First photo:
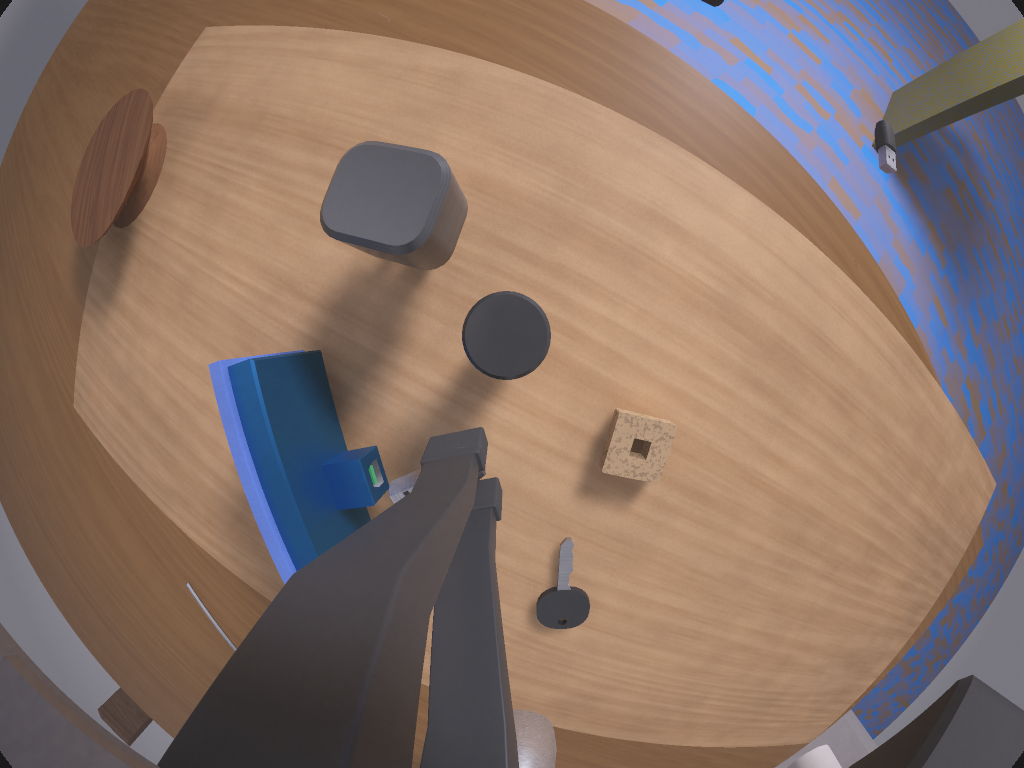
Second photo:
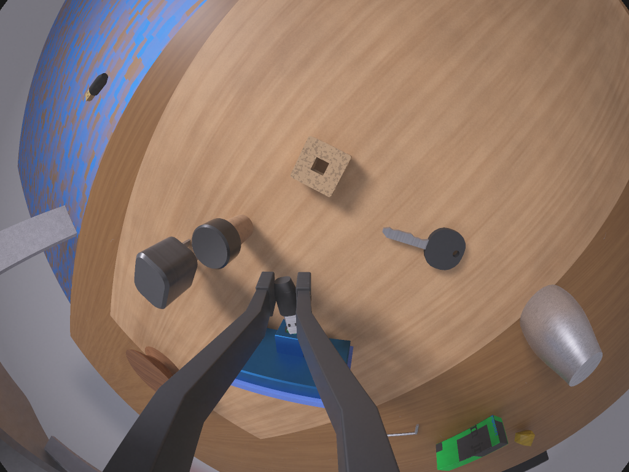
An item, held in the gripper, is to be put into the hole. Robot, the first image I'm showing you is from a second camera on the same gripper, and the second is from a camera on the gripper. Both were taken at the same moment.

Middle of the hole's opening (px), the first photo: (375, 474)
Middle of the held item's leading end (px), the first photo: (395, 497)
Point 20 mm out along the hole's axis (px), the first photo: (430, 465)
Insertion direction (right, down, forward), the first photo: [-0.97, 0.21, 0.08]
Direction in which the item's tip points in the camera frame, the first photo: [-0.91, 0.42, 0.03]
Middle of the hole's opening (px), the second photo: (292, 328)
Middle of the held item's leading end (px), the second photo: (295, 329)
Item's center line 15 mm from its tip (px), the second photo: (289, 305)
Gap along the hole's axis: 9.3 mm
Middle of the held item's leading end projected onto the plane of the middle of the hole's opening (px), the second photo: (296, 341)
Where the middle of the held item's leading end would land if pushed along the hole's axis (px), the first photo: (369, 500)
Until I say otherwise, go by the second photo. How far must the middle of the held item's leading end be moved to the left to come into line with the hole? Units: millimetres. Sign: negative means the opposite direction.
1.9
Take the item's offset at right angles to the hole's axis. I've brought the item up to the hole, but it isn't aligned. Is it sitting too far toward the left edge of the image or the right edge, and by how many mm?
The right edge, 1.9 mm
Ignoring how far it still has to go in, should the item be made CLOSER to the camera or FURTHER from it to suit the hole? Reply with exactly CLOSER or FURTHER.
FURTHER
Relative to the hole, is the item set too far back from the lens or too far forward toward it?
Too far forward toward the lens, 11.2 mm.
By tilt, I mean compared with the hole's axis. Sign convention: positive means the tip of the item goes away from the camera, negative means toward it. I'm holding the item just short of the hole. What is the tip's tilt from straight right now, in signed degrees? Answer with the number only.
-8
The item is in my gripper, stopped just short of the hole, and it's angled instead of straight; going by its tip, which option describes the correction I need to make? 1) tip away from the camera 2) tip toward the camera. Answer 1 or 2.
1
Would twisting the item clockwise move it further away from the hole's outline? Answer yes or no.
No
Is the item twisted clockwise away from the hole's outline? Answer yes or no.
No
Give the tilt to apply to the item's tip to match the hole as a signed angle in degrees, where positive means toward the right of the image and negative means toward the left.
-10°
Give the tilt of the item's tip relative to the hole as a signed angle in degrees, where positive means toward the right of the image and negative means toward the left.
+10°
